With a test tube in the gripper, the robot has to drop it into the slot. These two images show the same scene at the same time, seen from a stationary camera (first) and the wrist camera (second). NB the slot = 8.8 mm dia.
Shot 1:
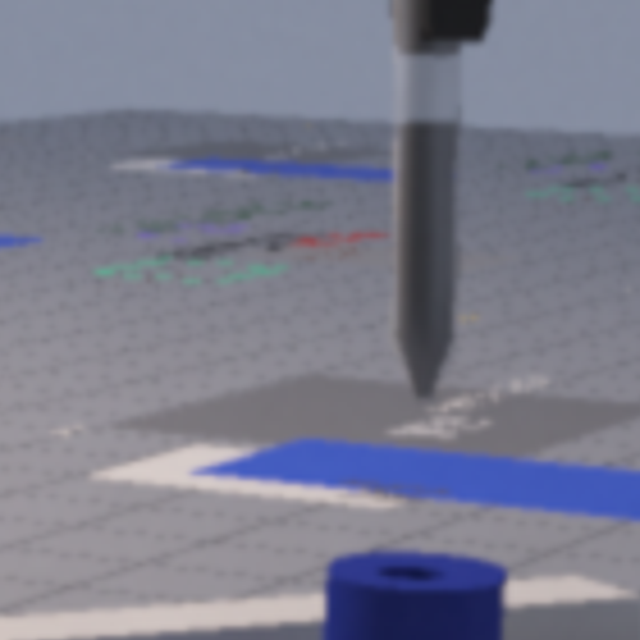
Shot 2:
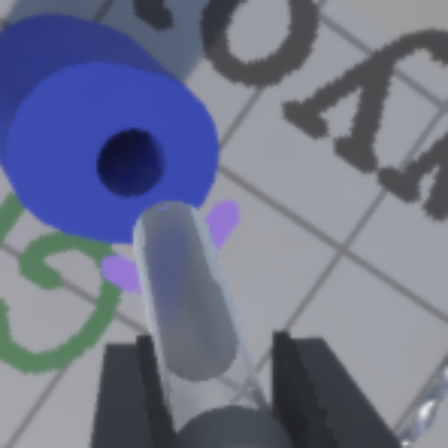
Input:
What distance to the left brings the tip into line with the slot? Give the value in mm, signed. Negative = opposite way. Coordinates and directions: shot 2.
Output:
-1.3

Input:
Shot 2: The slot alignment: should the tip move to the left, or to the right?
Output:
right

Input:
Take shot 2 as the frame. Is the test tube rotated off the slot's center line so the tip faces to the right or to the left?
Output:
right

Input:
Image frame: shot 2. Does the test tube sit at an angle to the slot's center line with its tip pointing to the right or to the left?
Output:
right
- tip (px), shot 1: [423, 404]
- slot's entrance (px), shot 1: [411, 573]
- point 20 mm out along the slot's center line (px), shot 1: [421, 412]
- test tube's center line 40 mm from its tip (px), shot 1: [428, 73]
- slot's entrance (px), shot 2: [131, 163]
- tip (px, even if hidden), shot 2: [165, 214]
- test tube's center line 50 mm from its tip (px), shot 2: [221, 433]
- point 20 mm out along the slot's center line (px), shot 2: [174, 216]
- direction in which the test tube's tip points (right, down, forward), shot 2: [-0.07, -0.25, 0.97]
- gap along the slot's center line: 20.8 mm
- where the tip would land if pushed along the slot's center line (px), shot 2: [121, 159]
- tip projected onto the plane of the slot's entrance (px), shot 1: [413, 571]

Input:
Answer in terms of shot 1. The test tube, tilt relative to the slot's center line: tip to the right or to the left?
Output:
right
